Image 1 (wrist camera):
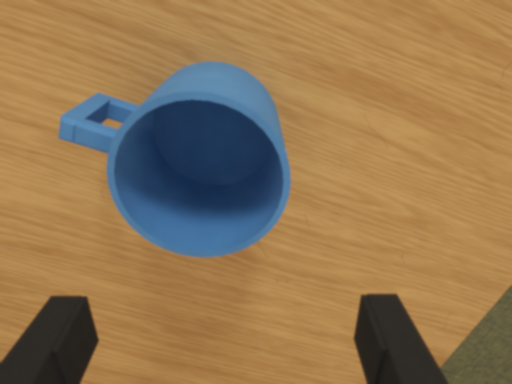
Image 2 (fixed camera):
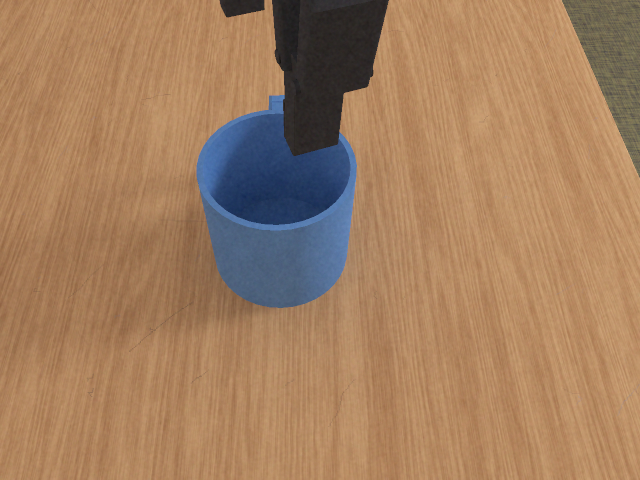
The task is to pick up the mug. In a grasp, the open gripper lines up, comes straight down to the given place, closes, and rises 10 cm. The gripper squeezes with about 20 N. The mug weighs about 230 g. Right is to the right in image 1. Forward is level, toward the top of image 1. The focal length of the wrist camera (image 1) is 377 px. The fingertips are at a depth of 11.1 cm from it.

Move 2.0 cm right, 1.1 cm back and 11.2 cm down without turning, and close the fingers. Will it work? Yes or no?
Yes

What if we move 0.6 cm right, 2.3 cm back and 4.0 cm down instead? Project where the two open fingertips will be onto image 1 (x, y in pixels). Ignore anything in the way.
[155, 285] and [340, 283]

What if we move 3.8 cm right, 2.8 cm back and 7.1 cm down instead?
[236, 249] and [391, 248]
